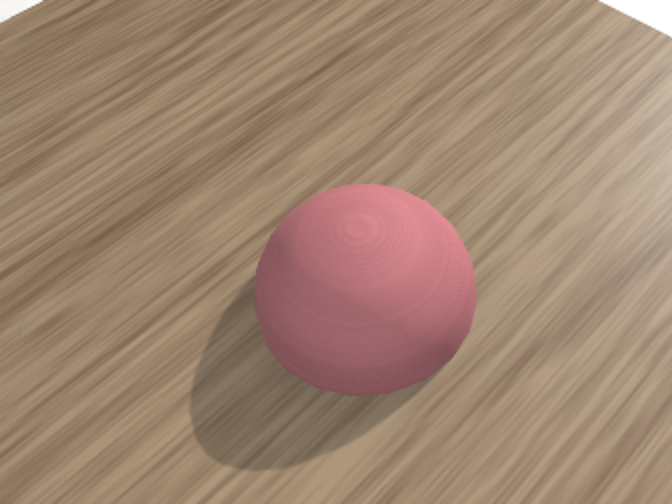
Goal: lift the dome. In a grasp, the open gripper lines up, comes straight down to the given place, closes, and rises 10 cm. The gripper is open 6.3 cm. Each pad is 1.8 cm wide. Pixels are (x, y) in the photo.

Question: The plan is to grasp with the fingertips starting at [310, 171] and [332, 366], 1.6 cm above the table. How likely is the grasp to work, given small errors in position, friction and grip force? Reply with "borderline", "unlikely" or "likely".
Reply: borderline
